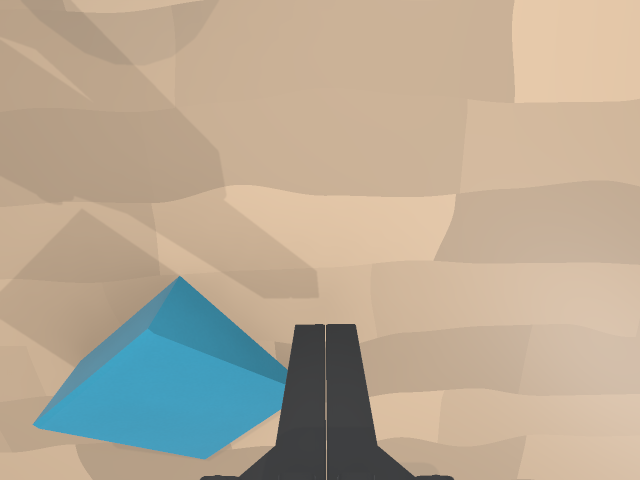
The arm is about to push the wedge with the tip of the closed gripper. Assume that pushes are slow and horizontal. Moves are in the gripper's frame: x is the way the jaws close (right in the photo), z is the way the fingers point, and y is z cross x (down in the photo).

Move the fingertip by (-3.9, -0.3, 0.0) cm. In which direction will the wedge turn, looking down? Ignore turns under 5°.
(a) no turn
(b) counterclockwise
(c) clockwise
b

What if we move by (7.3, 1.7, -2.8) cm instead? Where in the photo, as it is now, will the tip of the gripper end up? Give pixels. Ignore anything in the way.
(621, 463)
